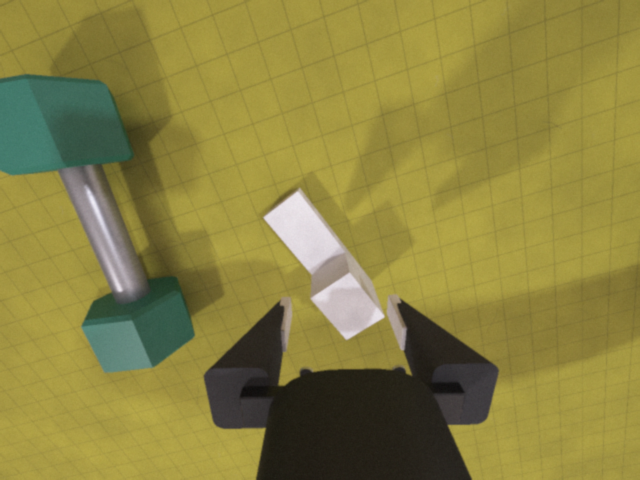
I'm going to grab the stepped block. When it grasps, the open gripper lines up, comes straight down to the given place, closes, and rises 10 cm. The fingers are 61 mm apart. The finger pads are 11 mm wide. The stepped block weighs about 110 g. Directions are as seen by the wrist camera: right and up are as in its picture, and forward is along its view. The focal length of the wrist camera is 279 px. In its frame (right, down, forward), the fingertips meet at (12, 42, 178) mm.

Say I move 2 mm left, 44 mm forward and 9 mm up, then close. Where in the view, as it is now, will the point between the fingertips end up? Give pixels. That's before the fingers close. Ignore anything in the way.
(333, 280)

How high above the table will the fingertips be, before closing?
27 mm

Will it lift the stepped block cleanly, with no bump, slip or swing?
Yes

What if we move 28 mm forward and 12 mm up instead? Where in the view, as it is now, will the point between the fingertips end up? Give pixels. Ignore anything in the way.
(336, 280)

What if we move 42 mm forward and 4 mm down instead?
(335, 298)

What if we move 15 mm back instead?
(341, 311)

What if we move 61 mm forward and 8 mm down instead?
(334, 297)

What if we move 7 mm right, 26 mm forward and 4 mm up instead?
(346, 291)

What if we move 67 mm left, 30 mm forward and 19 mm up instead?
(246, 269)

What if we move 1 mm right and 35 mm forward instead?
(338, 294)
